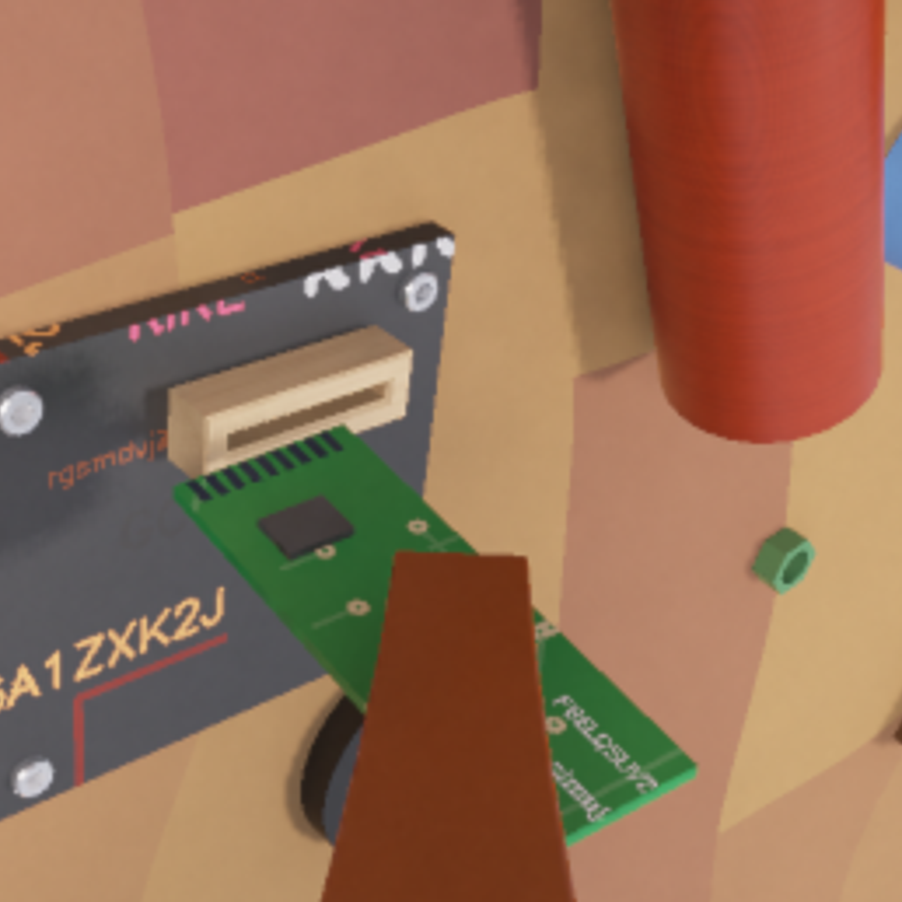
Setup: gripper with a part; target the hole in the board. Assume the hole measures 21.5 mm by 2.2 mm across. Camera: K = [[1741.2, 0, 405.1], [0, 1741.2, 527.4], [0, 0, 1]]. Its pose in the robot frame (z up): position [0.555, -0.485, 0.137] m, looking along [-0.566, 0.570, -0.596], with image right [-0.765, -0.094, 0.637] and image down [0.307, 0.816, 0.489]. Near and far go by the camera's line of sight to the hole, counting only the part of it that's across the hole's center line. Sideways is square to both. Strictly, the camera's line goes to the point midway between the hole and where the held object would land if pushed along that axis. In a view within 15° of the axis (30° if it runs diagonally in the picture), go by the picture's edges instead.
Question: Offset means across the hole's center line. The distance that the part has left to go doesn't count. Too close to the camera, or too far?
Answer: Too close.

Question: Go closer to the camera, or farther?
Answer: Farther.

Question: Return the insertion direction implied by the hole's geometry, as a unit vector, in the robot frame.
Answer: [0.00, 0.00, -1.00]

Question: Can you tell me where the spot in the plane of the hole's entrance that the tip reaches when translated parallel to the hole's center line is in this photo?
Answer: [243, 446]

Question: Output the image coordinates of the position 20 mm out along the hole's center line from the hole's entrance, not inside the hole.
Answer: [431, 506]

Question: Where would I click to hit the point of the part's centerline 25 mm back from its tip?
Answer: [394, 599]

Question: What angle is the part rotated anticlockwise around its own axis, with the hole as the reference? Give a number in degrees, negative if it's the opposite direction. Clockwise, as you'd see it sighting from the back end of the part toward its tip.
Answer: 5

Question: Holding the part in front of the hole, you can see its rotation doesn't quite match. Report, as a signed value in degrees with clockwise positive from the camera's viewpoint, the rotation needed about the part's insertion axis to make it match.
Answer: +5 degrees

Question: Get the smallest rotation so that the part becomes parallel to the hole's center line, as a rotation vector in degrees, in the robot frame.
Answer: [4, -4, 0]

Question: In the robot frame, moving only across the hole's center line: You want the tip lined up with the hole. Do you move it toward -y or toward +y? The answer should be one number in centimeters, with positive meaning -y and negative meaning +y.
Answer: 0.06

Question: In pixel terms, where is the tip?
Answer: [259, 458]

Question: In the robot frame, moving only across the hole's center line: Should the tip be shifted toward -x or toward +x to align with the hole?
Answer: -x

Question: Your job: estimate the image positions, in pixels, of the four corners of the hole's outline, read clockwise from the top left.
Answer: [231, 436], [389, 383], [387, 400], [231, 454]

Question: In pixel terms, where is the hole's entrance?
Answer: [312, 418]

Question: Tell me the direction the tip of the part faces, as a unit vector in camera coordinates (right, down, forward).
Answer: [-0.57, -0.57, 0.59]

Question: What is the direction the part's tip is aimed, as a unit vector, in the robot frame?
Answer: [-0.07, -0.07, -0.99]

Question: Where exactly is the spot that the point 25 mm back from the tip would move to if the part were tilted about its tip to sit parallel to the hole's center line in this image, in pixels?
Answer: [411, 579]
